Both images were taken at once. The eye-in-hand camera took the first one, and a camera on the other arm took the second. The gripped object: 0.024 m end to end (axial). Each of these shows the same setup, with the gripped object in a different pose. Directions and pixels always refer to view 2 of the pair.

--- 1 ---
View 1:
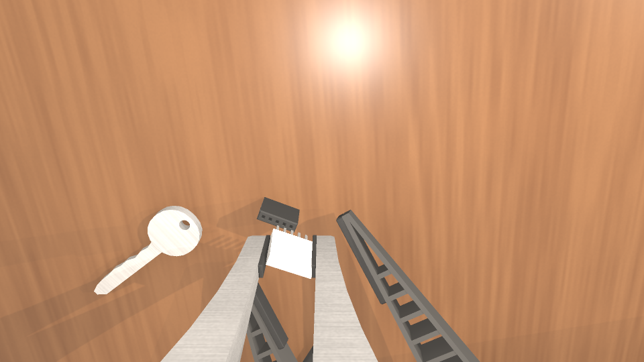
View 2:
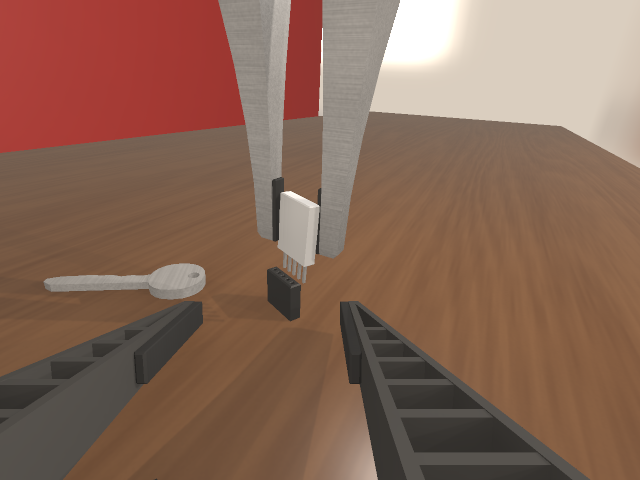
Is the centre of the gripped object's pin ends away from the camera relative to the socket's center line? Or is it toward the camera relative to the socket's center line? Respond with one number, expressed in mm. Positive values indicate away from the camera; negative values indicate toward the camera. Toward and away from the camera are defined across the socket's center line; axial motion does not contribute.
-4.7

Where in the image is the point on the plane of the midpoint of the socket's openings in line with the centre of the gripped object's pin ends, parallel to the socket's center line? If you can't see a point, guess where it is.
(293, 283)

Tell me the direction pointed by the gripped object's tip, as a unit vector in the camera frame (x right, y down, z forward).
[-0.10, 0.91, 0.41]

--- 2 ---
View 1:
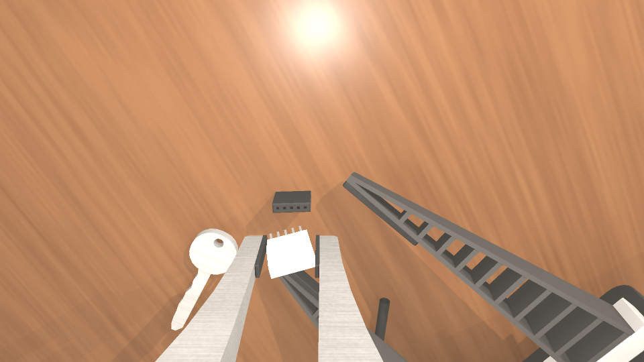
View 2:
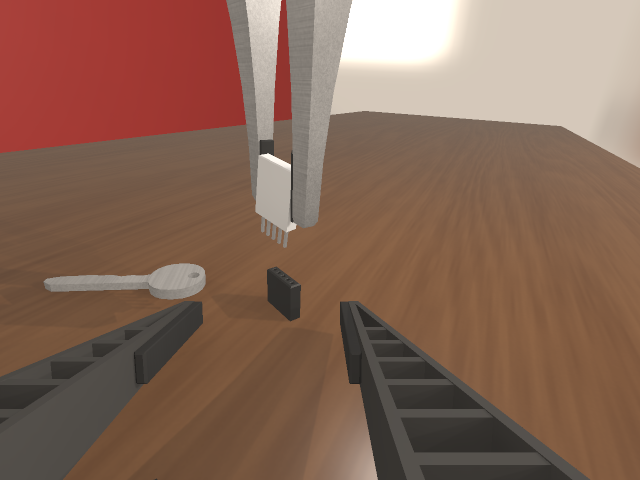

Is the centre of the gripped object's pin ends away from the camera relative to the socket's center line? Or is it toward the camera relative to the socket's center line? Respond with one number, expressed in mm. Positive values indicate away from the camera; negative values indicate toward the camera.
-0.4

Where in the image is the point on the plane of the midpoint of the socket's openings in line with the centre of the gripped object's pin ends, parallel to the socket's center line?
(273, 276)

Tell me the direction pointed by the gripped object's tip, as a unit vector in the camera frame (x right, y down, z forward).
[-0.15, 0.84, 0.53]
